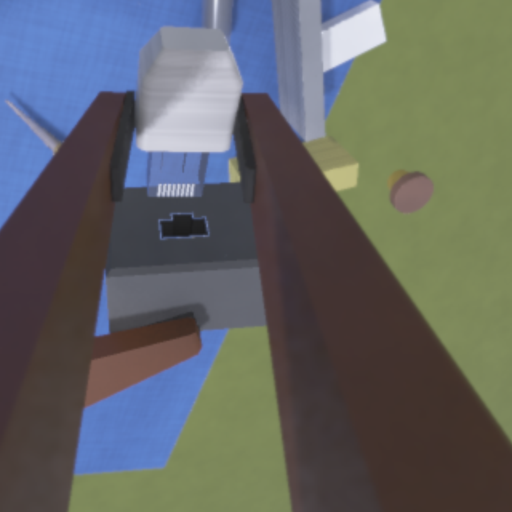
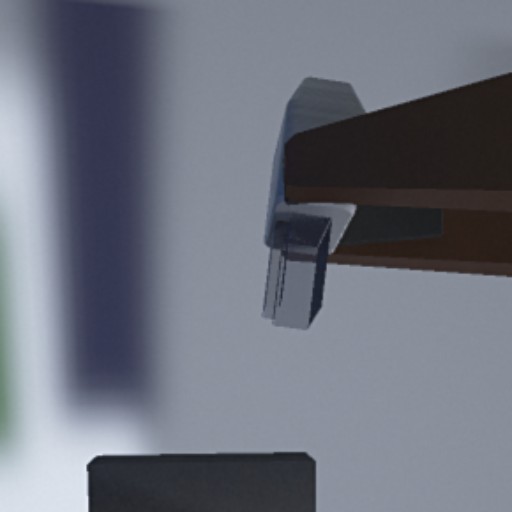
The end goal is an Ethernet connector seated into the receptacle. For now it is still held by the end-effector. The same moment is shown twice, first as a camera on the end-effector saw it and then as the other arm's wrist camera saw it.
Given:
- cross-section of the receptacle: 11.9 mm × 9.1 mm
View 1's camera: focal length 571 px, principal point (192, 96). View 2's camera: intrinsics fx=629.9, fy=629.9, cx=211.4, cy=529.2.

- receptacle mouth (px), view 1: (183, 227)
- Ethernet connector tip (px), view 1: (173, 186)
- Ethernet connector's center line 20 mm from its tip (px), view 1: (183, 112)
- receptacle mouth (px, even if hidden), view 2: (217, 455)
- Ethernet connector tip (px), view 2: (295, 317)
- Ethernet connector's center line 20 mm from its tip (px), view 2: (309, 201)
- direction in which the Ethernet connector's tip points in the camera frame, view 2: [-0.12, 0.99, 0.01]
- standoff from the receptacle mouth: 23.2 mm
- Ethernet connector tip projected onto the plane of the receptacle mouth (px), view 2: (295, 454)
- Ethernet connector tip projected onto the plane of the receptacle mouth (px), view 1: (173, 266)
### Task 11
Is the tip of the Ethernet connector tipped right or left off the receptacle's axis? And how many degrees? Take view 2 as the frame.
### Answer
7° left
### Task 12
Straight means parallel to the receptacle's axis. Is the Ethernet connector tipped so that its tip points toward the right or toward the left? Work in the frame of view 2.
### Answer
Its tip points toward the left.
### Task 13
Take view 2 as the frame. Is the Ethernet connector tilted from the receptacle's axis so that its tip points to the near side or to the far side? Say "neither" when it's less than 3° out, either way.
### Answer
near side
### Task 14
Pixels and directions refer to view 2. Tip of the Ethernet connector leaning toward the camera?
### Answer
Yes
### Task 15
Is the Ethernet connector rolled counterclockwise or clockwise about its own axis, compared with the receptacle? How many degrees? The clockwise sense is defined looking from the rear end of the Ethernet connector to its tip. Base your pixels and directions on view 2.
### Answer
1° counterclockwise
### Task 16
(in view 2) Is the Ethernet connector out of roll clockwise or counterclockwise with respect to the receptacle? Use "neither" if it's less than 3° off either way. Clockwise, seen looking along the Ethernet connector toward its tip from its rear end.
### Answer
neither
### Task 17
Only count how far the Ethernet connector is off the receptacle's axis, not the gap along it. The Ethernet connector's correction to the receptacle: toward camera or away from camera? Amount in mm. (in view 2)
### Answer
Away from camera, 2.7 mm.
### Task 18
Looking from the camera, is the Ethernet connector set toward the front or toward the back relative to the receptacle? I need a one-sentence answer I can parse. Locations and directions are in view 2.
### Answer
It is set toward the front.
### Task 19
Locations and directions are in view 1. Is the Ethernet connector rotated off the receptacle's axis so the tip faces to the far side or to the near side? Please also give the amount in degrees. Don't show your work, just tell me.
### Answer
7° to the far side
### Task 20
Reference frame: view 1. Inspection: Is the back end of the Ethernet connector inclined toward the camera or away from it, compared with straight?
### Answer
The back end is inclined 7° toward the camera.
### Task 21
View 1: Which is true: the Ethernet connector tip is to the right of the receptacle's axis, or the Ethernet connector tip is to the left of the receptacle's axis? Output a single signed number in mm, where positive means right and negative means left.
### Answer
-2.6
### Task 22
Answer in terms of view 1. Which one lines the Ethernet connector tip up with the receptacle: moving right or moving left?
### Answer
right
